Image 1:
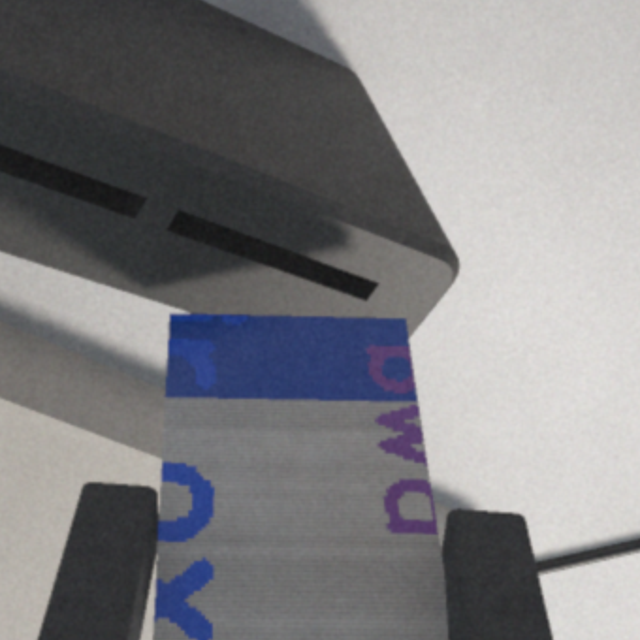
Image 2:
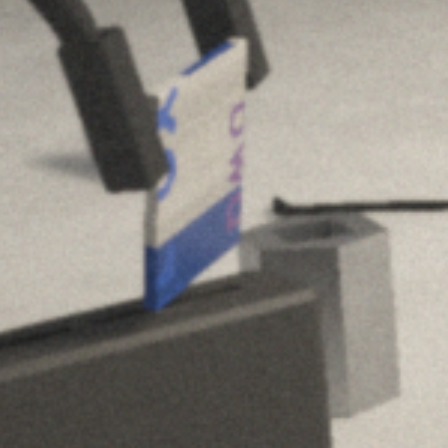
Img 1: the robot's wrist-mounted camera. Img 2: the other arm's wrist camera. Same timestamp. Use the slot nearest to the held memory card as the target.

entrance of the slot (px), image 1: [277, 257]
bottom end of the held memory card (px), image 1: [287, 320]
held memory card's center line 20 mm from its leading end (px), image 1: [296, 506]
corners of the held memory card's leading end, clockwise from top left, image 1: [169, 311], [405, 317], [402, 329], [169, 324]
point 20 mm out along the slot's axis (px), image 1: [322, 400]
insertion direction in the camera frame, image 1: [-0.17, -0.55, 0.82]
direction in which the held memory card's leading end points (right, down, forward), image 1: [-0.01, -0.71, 0.70]
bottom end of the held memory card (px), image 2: [193, 274]
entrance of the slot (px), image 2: [166, 304]
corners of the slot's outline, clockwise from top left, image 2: [86, 321], [233, 284], [243, 287], [96, 325]
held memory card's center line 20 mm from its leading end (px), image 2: [195, 146]
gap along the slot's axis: 4.5 mm
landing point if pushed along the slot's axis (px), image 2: [195, 305]
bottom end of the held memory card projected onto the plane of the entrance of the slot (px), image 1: [278, 292]
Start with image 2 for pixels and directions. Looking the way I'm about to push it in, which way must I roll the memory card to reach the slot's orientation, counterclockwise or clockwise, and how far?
Clockwise, 28°.
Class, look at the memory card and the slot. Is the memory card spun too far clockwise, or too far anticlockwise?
anticlockwise
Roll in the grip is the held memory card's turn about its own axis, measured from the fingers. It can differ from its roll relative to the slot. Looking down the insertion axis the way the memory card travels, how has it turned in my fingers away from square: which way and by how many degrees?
Clockwise, 3 degrees
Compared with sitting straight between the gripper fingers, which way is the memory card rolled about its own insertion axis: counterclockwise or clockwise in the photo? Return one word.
clockwise
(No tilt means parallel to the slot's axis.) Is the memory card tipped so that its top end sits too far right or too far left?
right
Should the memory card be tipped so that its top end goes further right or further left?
left
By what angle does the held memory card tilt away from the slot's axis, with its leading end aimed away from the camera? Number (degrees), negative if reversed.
14
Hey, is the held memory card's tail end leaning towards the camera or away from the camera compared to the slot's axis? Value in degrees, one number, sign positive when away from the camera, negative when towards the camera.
-14
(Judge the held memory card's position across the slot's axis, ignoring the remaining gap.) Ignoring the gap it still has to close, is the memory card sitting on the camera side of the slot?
Yes
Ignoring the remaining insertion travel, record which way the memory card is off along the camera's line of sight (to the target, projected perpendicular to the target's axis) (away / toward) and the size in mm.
Toward, 2.1 mm
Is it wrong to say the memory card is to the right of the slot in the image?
No
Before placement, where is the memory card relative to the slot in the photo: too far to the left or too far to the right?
It's too far to the right.
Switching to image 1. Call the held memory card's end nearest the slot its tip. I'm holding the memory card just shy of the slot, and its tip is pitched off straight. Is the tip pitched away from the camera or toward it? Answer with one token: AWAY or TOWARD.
TOWARD
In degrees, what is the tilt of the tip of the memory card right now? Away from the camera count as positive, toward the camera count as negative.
-9°
